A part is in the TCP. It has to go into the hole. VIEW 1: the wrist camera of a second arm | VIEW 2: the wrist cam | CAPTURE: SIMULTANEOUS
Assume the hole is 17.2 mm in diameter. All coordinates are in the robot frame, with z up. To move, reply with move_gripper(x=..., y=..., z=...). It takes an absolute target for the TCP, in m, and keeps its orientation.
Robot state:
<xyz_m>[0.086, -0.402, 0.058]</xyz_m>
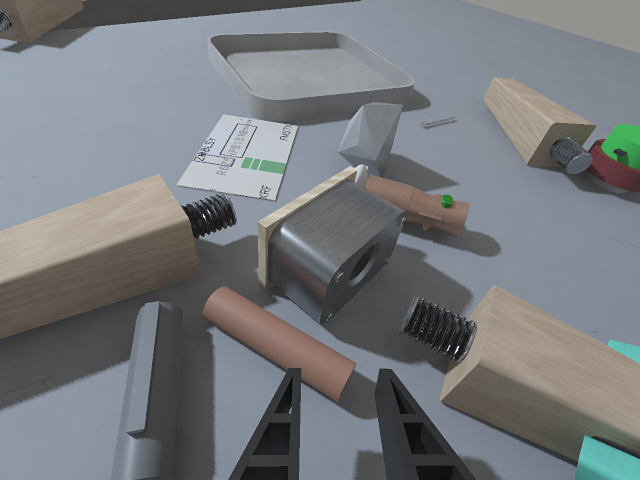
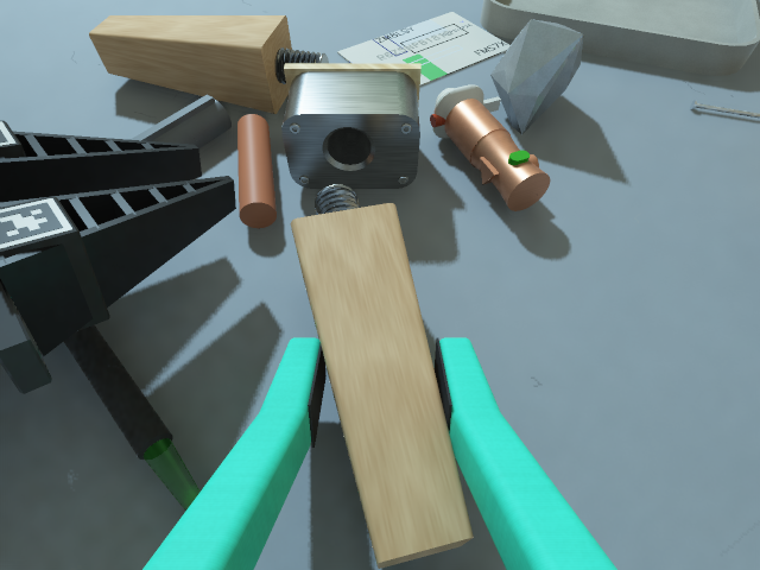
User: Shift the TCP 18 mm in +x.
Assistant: move_gripper(x=0.104, y=-0.402, z=0.058)
